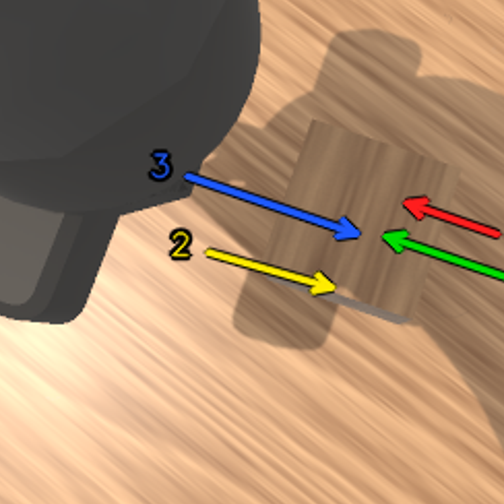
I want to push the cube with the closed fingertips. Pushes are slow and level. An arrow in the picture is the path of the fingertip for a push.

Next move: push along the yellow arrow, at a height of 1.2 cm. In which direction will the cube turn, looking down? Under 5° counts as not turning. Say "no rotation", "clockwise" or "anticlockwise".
anticlockwise
